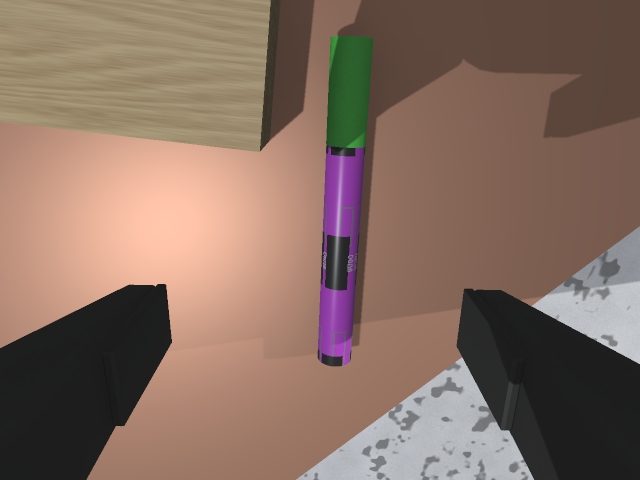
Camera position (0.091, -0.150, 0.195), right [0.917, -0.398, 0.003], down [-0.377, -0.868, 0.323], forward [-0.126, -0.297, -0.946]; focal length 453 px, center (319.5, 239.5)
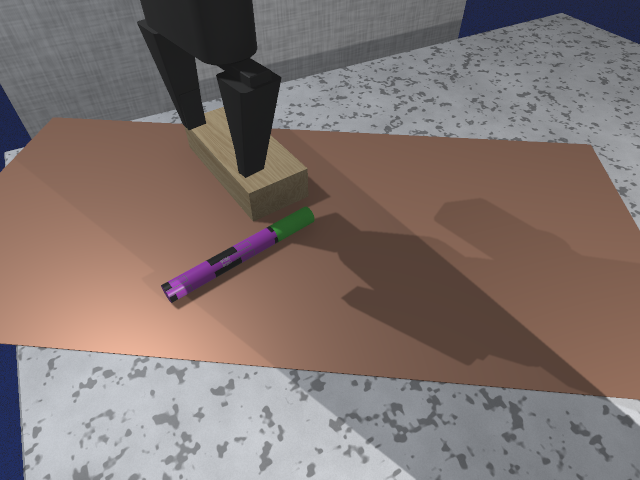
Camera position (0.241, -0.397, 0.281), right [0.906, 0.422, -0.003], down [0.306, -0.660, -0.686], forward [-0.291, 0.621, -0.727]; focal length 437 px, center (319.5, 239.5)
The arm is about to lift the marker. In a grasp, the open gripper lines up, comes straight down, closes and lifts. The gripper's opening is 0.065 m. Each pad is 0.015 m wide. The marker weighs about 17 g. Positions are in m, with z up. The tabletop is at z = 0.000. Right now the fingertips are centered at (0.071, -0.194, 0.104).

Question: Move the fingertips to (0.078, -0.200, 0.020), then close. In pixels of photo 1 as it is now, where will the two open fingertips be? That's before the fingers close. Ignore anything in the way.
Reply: (257, 220) and (419, 222)

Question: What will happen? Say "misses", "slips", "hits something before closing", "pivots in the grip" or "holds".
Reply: misses

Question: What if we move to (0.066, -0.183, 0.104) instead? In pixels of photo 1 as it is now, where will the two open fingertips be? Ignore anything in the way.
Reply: (127, 277) and (425, 282)

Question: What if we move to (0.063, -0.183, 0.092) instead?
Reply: (134, 261) and (399, 265)

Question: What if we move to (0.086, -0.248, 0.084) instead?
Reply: (327, 410) and (544, 412)
